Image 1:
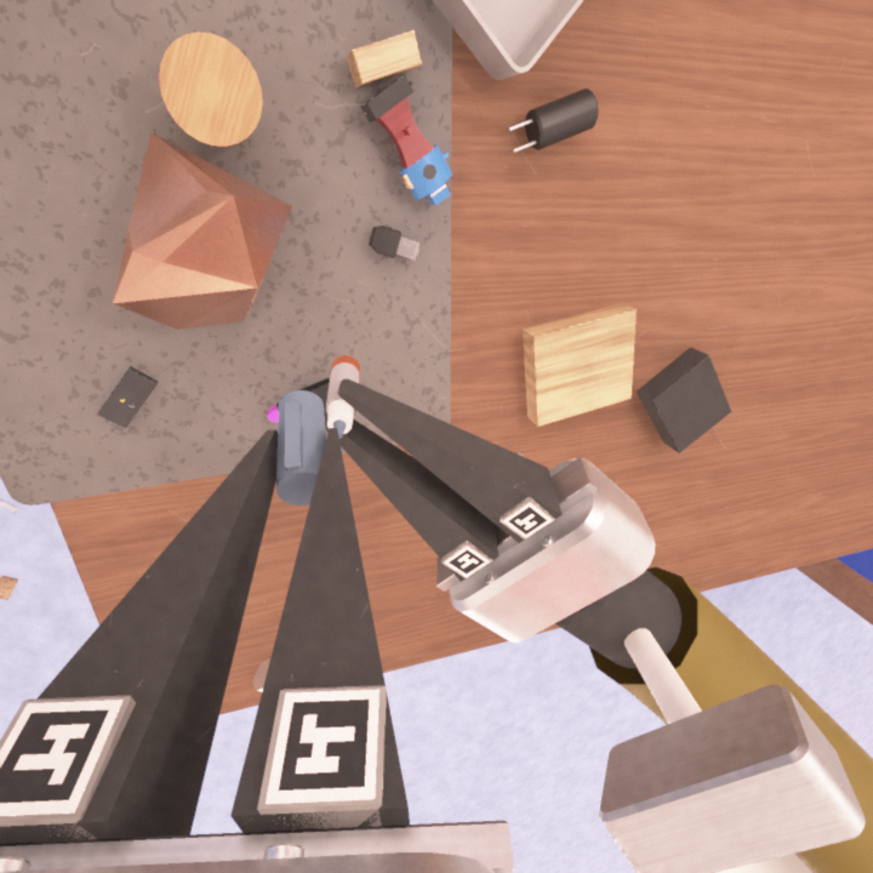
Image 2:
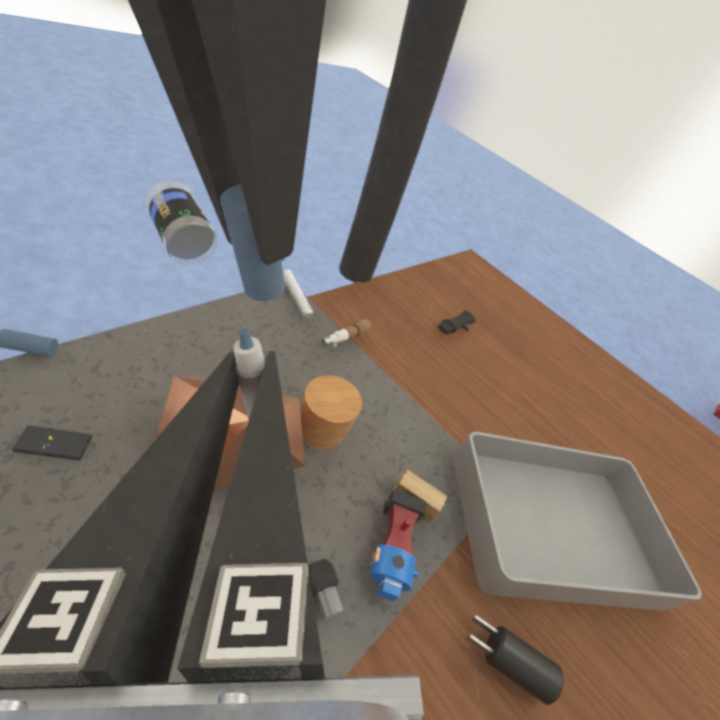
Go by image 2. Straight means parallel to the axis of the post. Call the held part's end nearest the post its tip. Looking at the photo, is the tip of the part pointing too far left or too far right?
It's pointing too far right.
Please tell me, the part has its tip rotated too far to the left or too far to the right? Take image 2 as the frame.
Too far to the right.
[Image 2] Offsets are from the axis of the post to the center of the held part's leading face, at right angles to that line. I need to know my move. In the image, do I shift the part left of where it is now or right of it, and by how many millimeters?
Left of it, 10.3 mm
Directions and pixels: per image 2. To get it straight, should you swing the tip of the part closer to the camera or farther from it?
closer
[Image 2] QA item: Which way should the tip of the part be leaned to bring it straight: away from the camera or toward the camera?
The tip should be leaned 9° toward the camera.
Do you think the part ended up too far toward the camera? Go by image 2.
No
